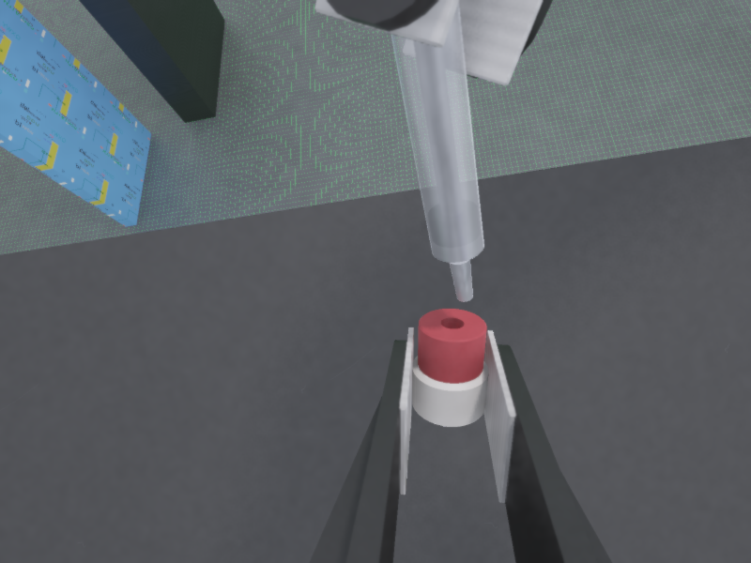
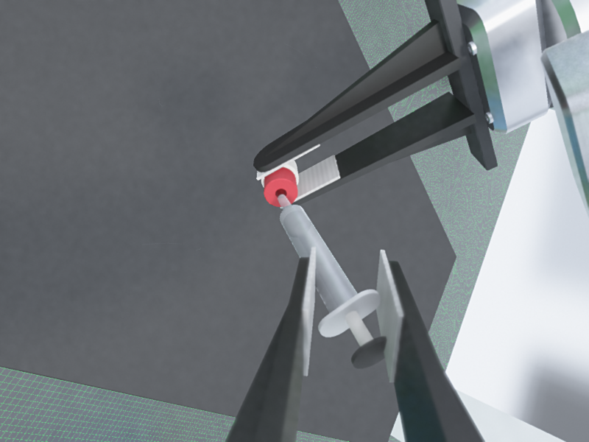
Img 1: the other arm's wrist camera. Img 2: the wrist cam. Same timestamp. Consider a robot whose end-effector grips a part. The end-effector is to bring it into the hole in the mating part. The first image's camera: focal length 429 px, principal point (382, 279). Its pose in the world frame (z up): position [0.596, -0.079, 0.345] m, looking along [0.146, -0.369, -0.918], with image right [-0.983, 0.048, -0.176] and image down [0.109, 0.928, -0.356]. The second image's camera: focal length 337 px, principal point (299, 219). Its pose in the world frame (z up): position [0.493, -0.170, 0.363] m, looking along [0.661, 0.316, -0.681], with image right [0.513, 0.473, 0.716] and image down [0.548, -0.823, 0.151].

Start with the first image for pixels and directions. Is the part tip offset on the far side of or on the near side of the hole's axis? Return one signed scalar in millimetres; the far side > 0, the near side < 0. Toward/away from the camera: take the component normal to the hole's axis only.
-1.3

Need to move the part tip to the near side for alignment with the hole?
no

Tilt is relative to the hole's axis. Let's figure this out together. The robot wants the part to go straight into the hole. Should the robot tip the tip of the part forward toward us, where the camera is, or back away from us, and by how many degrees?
Forward toward us, 14 degrees.

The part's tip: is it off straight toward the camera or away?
Away, by 14°.

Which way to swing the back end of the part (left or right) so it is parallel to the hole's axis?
right

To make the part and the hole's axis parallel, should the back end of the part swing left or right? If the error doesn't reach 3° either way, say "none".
right

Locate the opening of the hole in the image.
(452, 323)

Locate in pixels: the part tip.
(464, 296)

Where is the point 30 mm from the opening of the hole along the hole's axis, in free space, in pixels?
(458, 209)

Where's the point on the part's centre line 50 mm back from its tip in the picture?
(433, 85)

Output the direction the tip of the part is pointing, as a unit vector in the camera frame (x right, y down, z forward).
[0.22, 0.80, 0.56]

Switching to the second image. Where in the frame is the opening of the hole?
(281, 193)

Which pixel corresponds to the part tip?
(281, 197)

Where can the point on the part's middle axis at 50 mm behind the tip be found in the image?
(324, 270)

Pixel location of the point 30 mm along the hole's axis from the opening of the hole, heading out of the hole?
(283, 230)

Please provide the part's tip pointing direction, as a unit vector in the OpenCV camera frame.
[-0.37, -0.60, 0.71]

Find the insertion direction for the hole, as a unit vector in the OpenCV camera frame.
[-0.09, -0.61, 0.79]

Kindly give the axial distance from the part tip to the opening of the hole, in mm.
8.4 mm

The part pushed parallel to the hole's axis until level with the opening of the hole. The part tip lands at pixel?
(280, 188)

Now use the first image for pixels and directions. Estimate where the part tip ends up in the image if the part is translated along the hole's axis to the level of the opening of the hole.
(462, 326)

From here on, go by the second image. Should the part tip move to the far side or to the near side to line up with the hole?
far side

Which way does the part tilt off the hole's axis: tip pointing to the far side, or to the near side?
near side
